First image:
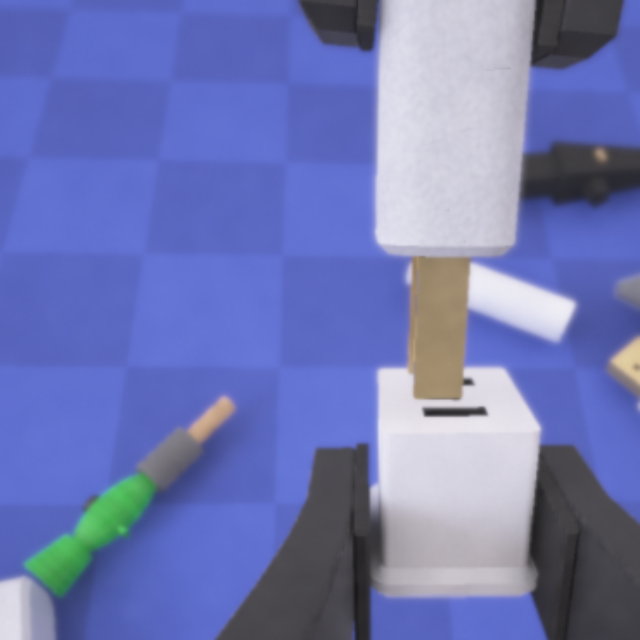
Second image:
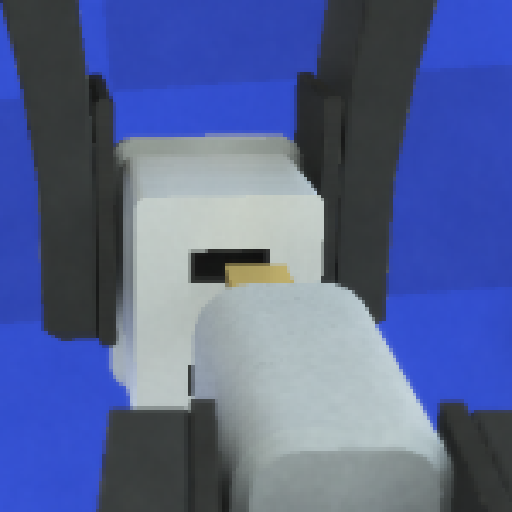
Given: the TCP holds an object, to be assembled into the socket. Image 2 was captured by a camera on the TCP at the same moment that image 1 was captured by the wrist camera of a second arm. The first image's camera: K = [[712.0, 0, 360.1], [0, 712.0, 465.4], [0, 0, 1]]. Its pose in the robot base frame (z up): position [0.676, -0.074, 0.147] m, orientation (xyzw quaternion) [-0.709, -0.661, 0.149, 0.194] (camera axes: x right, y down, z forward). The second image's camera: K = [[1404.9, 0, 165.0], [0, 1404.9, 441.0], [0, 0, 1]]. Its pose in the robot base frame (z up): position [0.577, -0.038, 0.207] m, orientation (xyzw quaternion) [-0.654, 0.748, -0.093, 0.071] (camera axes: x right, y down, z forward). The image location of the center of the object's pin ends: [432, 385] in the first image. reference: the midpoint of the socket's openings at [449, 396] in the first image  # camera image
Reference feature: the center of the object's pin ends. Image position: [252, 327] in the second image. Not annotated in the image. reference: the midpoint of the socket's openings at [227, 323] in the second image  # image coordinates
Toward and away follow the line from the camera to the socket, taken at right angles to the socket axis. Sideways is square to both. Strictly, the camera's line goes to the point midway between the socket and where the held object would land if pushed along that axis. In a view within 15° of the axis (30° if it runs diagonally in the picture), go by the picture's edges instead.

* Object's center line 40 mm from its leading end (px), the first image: [448, 55]
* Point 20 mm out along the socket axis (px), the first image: [455, 247]
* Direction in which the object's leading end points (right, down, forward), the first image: [-0.01, 0.93, 0.37]
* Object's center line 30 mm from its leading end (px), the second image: [297, 456]
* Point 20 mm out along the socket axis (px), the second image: [257, 394]
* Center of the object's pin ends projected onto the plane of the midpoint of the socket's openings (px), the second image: [250, 322]
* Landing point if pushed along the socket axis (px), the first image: [432, 396]
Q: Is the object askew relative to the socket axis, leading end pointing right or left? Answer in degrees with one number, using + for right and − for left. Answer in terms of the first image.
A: -1
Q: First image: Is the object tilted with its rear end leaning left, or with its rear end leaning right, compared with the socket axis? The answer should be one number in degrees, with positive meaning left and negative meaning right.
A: -1
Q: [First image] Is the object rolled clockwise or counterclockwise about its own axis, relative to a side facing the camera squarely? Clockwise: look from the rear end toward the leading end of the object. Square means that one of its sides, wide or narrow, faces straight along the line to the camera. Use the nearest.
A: Counterclockwise
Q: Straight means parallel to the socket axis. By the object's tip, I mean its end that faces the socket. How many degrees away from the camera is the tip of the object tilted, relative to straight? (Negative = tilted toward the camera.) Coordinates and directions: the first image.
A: -3°
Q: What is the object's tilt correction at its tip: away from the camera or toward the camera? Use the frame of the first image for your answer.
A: The tip needs 3° away from the camera.
